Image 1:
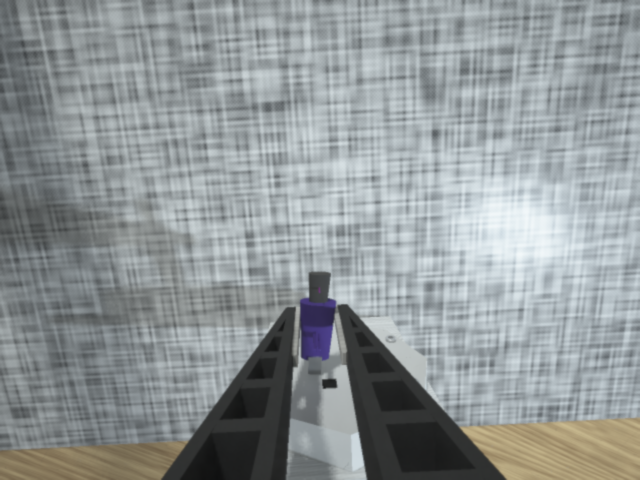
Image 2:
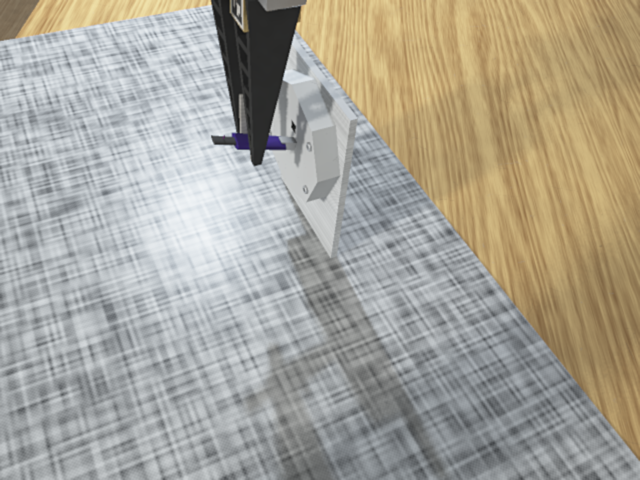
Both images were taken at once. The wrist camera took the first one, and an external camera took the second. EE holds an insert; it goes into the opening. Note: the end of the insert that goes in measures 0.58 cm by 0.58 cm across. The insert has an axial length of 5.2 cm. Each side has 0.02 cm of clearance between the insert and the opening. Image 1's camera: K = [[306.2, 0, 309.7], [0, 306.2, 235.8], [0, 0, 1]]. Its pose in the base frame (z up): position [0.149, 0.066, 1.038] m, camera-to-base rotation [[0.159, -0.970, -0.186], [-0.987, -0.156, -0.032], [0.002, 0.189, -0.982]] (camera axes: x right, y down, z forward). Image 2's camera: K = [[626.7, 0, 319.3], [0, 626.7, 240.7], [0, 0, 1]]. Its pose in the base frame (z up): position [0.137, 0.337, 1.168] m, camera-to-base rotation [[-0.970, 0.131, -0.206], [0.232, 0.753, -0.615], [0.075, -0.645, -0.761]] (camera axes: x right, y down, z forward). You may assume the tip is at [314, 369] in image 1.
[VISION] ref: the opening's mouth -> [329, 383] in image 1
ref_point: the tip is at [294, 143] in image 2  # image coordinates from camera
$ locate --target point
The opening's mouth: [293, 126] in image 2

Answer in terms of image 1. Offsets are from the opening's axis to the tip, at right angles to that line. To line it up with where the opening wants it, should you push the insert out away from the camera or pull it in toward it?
Pull in

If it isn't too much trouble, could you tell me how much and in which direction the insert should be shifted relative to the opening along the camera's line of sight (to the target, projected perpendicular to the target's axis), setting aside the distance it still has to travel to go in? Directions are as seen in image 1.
7.7 mm toward the camera
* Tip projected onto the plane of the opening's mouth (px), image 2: [297, 142]
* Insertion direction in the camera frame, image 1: [0.06, 0.98, 0.19]

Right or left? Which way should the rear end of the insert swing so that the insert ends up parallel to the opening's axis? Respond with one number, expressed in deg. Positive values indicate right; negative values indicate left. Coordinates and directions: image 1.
-5
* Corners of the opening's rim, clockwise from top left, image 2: [291, 119], [295, 125], [295, 133], [291, 127]
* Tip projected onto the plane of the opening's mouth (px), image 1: [314, 372]
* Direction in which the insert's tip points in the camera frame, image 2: [0.88, -0.04, 0.48]

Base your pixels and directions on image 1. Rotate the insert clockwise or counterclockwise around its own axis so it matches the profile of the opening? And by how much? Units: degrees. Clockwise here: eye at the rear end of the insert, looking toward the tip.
0 degrees
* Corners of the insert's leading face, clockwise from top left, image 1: [307, 363], [320, 364], [320, 374], [307, 374]

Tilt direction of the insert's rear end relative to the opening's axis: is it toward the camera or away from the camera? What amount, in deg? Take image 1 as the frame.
Toward, 16 degrees
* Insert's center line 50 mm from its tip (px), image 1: [319, 278]
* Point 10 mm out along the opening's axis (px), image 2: [278, 130]
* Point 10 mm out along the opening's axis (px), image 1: [328, 362]
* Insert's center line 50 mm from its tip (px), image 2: [216, 140]

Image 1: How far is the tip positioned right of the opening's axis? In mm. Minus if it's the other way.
-6.5

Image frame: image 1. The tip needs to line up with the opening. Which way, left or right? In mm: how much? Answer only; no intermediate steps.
Right, 6.5 mm

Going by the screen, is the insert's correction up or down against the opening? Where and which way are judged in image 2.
The correction is up on the screen.
